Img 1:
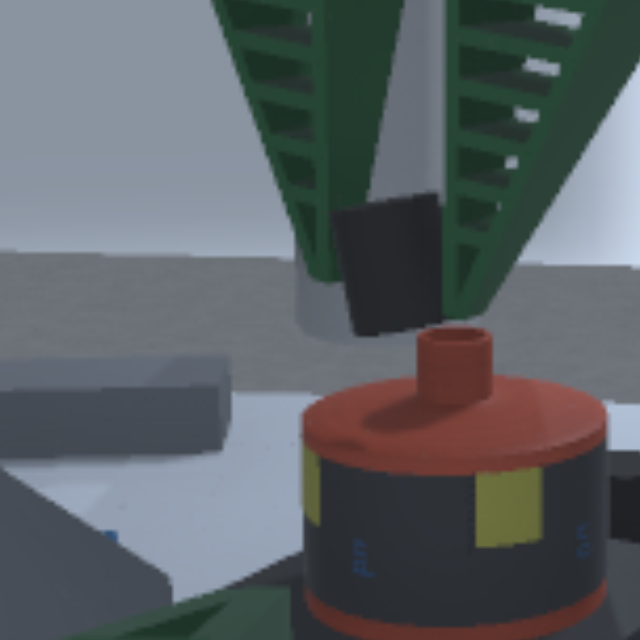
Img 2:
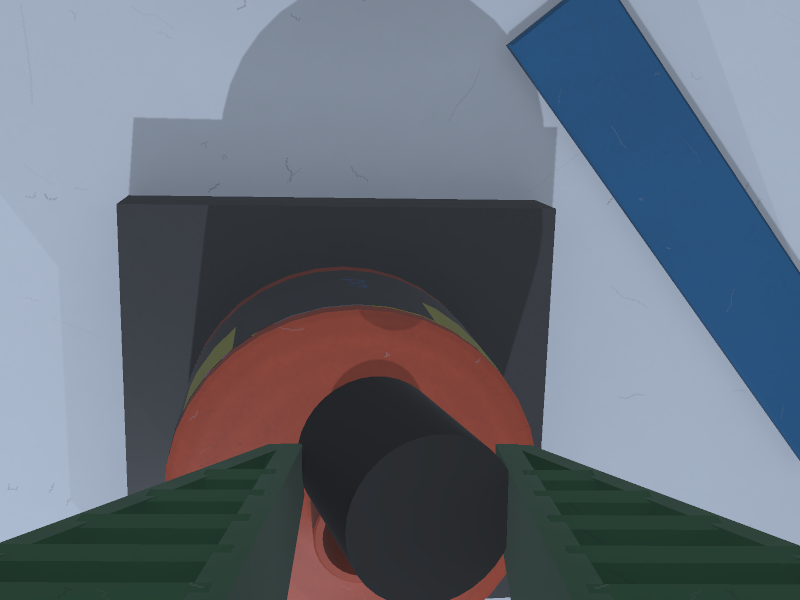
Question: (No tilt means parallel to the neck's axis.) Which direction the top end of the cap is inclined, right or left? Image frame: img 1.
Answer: It is inclined to the left.

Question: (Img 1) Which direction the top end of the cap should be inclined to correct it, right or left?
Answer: It should be inclined to the right.

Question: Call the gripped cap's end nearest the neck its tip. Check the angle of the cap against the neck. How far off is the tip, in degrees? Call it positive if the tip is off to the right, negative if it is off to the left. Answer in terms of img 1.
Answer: +10.1°

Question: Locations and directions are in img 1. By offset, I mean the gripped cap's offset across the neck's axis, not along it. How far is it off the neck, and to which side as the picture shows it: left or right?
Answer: 8.3 mm to the left

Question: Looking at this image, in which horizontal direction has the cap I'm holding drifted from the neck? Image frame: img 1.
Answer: To the left.

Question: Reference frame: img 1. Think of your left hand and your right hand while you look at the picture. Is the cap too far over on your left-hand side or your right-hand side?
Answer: It's too far over on the left-hand side.

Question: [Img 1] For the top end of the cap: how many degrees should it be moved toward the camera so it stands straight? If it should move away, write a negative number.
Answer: +6.3°

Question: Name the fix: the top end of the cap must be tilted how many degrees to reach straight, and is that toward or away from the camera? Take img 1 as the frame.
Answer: 6.3 degrees toward the camera

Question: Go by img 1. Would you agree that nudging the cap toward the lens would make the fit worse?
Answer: Yes

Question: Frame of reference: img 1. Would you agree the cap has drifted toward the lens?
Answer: Yes
